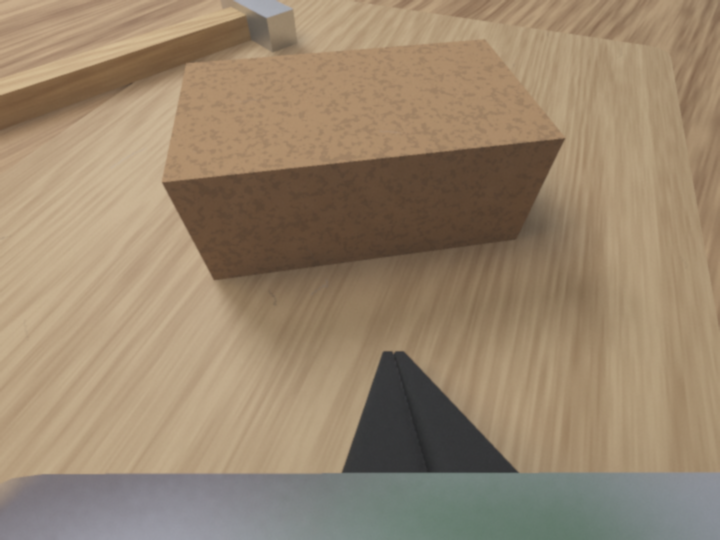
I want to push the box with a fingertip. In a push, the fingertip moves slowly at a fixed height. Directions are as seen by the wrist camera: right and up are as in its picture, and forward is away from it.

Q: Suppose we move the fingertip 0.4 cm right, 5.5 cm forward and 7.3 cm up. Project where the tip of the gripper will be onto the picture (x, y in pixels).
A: [391, 174]

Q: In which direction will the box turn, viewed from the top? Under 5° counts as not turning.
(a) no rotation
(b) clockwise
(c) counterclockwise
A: c
